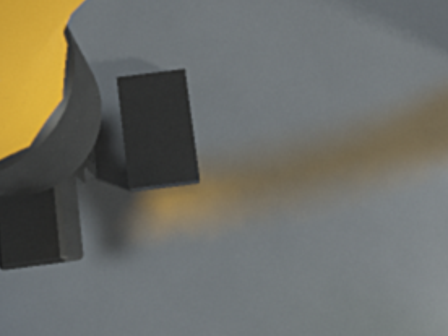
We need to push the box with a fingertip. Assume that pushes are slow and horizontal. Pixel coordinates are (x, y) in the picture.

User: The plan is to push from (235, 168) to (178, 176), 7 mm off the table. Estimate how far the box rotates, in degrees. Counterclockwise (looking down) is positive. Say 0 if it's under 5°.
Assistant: -23
